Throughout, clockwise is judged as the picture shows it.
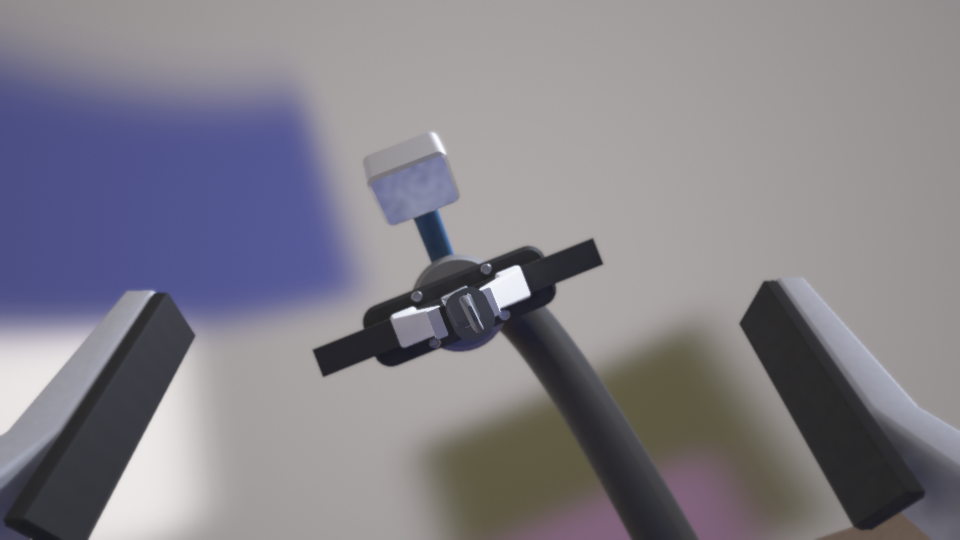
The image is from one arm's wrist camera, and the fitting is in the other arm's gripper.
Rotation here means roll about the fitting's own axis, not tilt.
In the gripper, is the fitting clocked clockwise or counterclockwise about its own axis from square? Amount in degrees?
4 deg counterclockwise
